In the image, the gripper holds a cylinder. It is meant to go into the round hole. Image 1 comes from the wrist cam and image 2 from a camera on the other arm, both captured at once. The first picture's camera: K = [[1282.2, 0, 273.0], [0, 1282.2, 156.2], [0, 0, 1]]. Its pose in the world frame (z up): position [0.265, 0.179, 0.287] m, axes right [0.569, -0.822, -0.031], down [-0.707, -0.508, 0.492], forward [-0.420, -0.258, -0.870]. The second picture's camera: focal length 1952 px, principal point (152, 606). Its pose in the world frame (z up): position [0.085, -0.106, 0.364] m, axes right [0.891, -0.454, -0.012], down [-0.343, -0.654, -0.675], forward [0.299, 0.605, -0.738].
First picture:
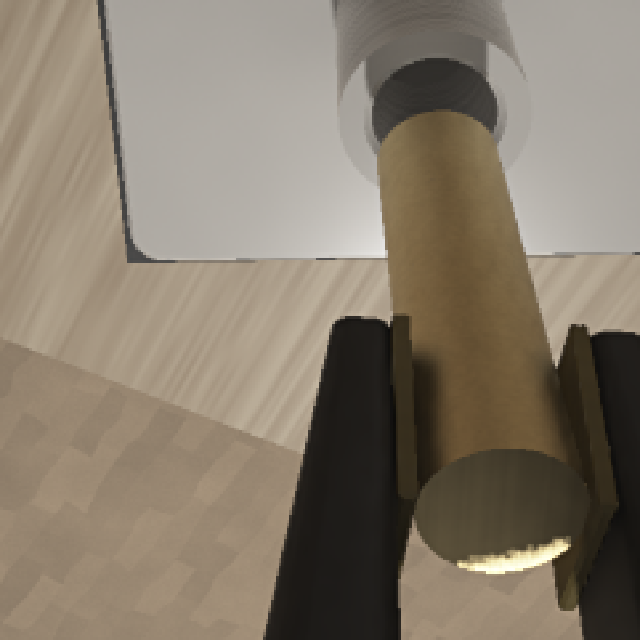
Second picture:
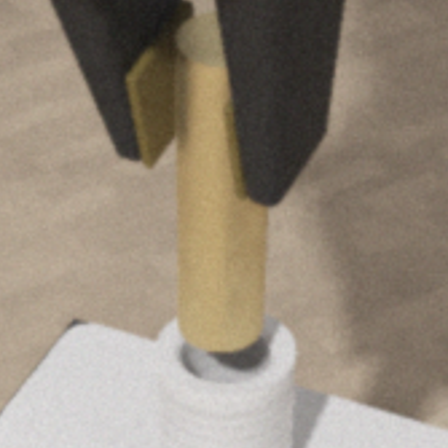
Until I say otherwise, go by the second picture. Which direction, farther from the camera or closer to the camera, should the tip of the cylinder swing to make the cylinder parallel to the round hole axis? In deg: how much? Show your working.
If it were straight, the cylinder would be seen about 51° from end-on
It's seen about 48° from end-on
Its rear end leans 51 - 48 = 3° closer to the camera, so its tip points farther from the camera
Answer: 3° closer
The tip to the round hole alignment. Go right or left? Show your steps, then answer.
Tip at (220, 322), round hole at (225, 349)
Gap along the axis ≈ 7.5 mm
Pushed straight in, it lands at (219, 356)
Its miss has a component of 6.0 px left
Scale that way ≈ 5.77 px/mm
Offset = 6.0 / 5.77 = 1.0 mm
Answer: right
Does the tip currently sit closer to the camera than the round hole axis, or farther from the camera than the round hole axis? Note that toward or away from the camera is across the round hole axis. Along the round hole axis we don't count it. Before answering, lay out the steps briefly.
The second picture: tip at (220, 322), round hole at (225, 349)
The first picture: tip at (437, 163), round hole at (434, 118)
Let g be the gap along the axis, d the offset away from the second picture's camera, and s the offset to the right in the second picture
s ≈ -1.0 mm
In the second picture it looks 4.5 mm out along the axis: 0.77 g + 0.64 d = 4.5
In the first picture it looks 5.4 mm out along the axis: 0.47 g - 0.85 d - 0.22 s = 5.4
Solving: g = 7.5 mm, d = -2.0 mm
Answer: closer
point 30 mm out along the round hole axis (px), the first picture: (457, 251)
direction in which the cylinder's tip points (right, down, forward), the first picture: [0.01, -0.52, 0.85]
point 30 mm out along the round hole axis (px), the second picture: (228, 206)
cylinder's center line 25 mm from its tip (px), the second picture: (222, 204)
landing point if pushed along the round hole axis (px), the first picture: (433, 133)
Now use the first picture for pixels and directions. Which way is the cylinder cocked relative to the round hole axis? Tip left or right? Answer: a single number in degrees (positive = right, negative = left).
-1
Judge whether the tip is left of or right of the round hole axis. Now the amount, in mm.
0.5 mm left
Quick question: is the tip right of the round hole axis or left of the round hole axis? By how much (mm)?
0.5 mm left
